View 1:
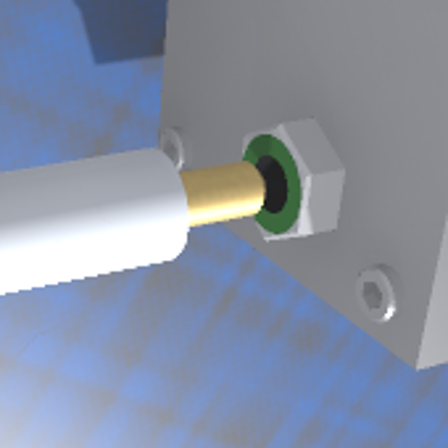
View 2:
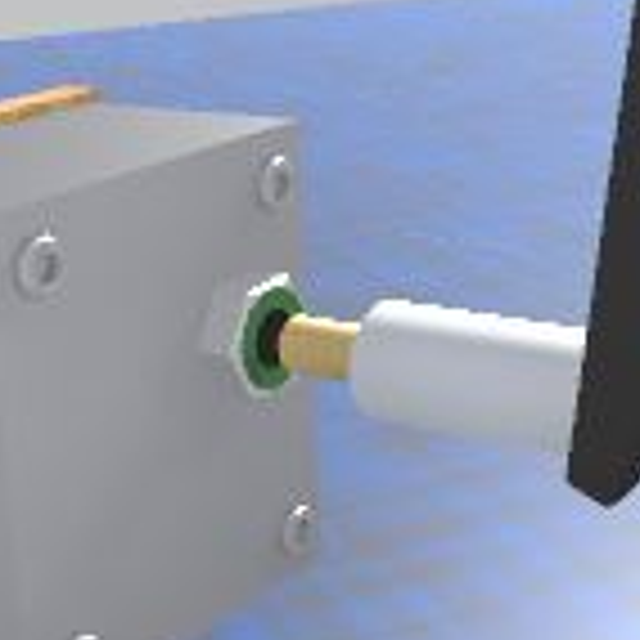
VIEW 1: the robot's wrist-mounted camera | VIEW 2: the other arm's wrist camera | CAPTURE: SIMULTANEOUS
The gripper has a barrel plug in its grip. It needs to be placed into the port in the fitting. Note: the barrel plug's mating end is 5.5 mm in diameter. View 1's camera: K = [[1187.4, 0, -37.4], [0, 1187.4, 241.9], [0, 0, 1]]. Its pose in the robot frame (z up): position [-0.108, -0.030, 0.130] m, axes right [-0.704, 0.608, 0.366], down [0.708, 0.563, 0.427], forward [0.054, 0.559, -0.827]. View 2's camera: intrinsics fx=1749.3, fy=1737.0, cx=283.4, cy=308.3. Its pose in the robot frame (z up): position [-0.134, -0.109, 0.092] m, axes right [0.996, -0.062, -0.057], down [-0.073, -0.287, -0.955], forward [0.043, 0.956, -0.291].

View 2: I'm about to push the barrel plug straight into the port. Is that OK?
Yes. It's lined up and straight, so guide it straight in.
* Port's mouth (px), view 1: (270, 184)
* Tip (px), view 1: (254, 186)
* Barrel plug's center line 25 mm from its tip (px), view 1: (27, 228)
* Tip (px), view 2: (289, 342)
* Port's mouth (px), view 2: (274, 338)
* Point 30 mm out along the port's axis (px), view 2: (546, 386)
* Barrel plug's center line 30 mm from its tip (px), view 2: (564, 391)
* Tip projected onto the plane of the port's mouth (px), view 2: (274, 339)
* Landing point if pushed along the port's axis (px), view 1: (269, 183)
